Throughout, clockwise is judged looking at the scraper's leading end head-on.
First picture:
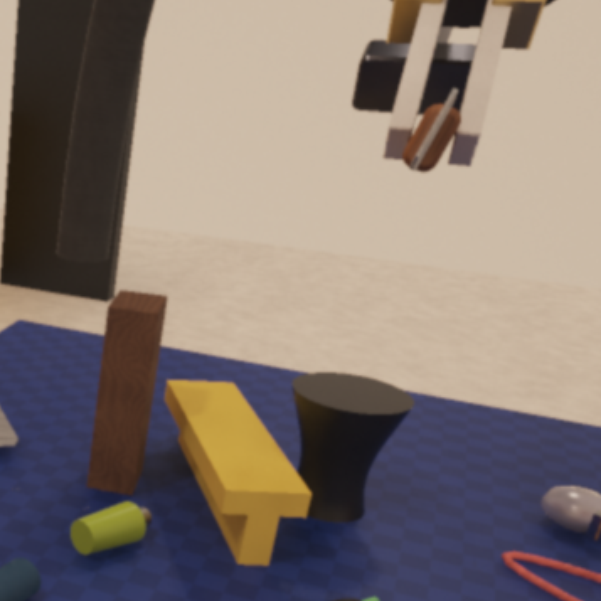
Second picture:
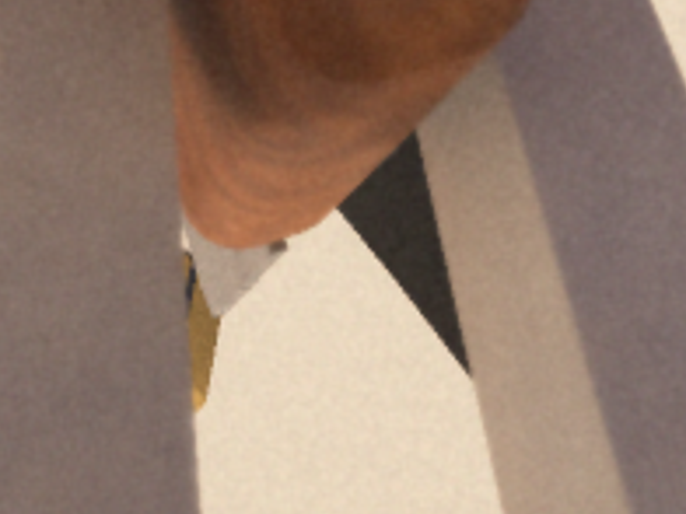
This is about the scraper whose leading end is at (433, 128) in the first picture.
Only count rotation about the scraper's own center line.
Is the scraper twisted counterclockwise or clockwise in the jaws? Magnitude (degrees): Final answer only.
clockwise, 16°
